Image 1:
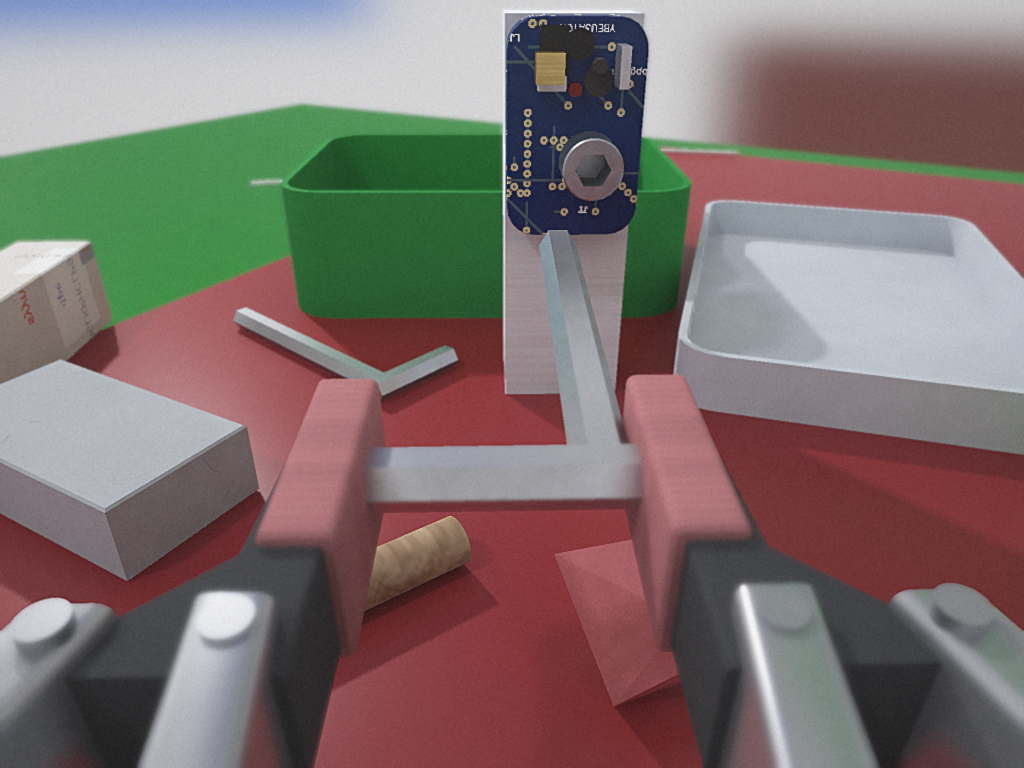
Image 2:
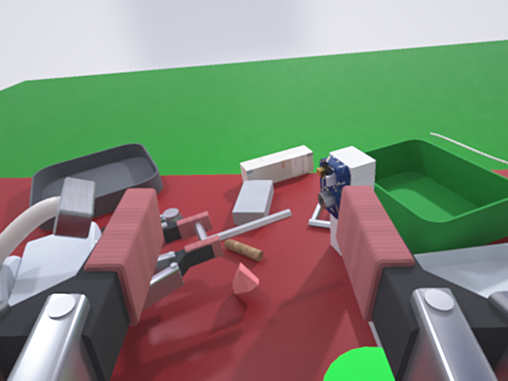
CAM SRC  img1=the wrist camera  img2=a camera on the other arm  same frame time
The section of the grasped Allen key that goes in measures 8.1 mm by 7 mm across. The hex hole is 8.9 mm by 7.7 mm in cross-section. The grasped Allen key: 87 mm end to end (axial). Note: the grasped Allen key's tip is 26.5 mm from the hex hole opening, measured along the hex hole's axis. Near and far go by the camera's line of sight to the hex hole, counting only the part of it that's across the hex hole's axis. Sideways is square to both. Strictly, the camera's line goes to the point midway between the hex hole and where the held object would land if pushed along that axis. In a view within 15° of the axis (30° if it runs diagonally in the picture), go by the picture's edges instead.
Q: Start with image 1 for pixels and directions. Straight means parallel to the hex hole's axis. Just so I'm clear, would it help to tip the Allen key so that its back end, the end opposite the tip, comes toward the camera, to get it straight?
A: Yes
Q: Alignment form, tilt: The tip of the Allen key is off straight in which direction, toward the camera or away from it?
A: The tip is off straight by 2° toward the camera.
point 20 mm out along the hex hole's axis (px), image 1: (604, 190)
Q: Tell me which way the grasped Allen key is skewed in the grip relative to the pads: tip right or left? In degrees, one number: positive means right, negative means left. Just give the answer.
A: 0
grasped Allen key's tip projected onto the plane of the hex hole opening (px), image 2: (315, 204)
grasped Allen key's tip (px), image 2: (290, 213)
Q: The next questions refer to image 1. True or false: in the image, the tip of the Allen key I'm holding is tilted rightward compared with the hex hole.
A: True
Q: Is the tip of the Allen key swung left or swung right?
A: It's swung right.
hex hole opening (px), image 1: (593, 170)
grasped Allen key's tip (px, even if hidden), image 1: (557, 244)
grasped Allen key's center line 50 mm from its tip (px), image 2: (239, 230)
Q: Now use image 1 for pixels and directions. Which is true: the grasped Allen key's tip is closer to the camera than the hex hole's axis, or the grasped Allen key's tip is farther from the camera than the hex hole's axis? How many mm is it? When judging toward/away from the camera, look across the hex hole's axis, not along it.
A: farther, 4.9 mm
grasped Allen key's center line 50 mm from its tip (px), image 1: (579, 352)
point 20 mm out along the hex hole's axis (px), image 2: (301, 207)
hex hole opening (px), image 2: (321, 201)
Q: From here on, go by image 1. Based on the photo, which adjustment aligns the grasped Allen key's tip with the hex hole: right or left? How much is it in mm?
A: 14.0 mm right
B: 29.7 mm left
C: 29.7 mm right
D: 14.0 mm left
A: A
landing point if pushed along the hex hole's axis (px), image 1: (548, 211)
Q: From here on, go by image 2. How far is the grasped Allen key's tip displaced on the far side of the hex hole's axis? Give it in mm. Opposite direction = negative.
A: 14.7
